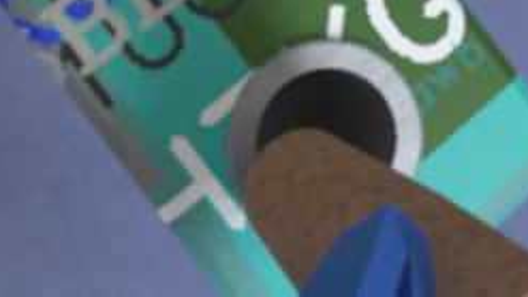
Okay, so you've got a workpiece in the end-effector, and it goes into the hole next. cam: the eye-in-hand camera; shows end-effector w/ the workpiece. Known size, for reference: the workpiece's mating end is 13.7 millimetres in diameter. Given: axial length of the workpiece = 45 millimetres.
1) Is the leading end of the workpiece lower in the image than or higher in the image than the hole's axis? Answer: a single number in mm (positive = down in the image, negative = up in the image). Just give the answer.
3.8
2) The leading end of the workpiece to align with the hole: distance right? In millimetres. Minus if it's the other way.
3.0
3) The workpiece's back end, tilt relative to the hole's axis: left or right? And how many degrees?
right, 14°
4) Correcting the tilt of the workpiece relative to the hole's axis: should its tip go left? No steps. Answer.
no
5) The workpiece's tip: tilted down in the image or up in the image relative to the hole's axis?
up
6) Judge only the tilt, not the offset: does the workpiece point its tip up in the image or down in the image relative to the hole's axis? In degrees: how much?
up, 10°
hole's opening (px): (327, 140)
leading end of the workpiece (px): (300, 188)
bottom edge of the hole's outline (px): (325, 215)
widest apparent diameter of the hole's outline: 149 px
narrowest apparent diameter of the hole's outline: 139 px
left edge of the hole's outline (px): (255, 142)
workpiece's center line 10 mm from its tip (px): (339, 222)
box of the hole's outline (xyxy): [255, 67, 397, 215]
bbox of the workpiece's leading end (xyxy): [243, 129, 354, 247]
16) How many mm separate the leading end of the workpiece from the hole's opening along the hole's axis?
Can't tell exactly from nearly end-on: probably 0 to 9 mm. A look from the side would settle it.
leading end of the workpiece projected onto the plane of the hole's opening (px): (295, 182)
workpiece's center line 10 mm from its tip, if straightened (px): (313, 202)
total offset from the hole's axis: 4.9 mm
